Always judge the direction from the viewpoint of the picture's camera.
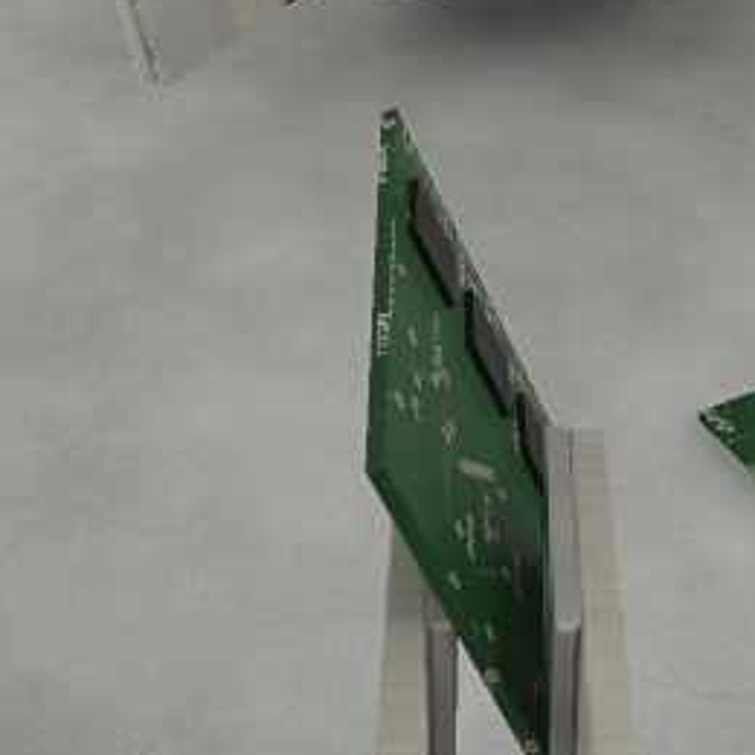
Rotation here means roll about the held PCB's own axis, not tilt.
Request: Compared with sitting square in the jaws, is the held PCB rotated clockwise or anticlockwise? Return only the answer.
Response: Anticlockwise
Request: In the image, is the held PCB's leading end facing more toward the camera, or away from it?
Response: Away
